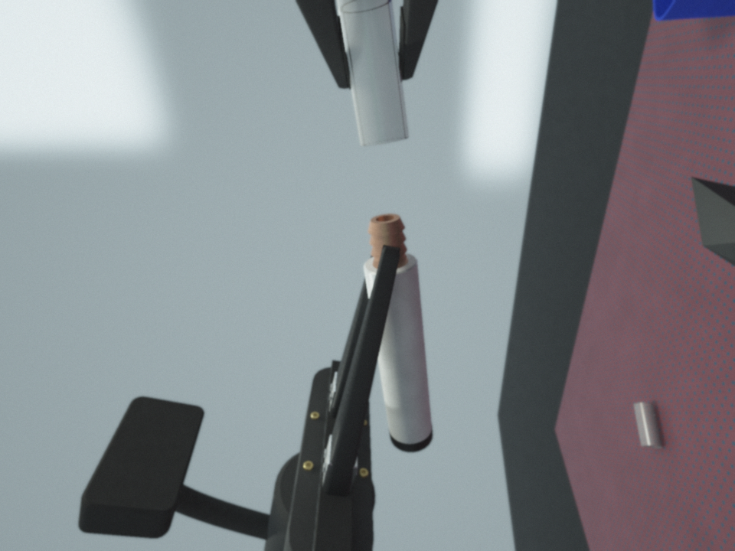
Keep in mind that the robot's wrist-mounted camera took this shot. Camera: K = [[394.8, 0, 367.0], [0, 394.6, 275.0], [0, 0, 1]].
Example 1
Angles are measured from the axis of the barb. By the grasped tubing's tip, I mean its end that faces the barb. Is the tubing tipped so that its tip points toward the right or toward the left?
Its tip points toward the right.

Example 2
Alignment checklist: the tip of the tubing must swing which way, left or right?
left

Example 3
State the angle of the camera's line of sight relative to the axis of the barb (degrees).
72.1 degrees

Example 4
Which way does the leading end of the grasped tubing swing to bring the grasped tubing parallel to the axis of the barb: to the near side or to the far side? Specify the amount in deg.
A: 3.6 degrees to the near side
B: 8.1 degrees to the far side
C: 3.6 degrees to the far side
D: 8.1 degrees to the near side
C

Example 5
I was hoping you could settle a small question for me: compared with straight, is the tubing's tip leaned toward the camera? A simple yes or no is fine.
Yes

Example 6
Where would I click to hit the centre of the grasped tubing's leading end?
(384, 141)

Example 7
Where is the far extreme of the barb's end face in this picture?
(384, 213)

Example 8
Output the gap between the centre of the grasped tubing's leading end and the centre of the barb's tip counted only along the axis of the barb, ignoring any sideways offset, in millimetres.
29.8 mm

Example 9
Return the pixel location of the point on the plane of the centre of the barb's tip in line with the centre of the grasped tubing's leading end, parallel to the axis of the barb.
(393, 215)

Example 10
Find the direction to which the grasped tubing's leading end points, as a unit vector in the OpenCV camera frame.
[0.17, 0.91, 0.37]

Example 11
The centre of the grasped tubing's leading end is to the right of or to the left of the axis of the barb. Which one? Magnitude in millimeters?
right, 3.5 mm

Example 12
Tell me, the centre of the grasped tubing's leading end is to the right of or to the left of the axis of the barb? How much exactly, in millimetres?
right, 3.5 mm

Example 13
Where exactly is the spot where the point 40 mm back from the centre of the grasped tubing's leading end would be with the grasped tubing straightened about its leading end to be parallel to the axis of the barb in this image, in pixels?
(371, 20)

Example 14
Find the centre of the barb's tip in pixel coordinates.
(385, 218)

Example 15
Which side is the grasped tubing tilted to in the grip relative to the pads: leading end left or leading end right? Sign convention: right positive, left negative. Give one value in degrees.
+2.2

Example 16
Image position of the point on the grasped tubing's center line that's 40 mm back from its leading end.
(367, 22)

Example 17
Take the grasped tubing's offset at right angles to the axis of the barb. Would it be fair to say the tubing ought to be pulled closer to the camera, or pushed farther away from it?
pulled

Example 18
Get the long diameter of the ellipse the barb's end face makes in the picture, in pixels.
30 px

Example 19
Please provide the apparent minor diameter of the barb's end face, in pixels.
9 px

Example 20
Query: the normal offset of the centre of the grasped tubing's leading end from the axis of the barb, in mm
4.4 mm
